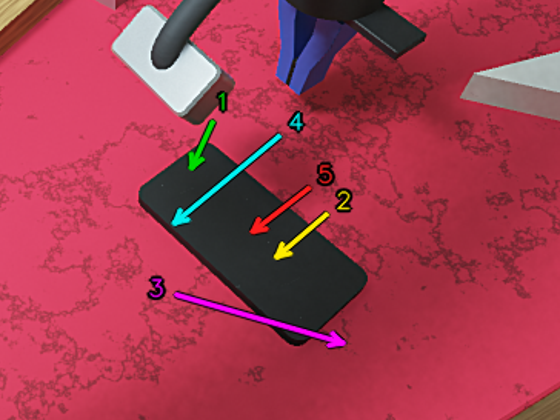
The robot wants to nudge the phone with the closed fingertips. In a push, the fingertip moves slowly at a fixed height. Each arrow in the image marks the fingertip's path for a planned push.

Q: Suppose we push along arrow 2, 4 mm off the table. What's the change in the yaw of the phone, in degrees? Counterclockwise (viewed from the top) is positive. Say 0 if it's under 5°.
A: -23
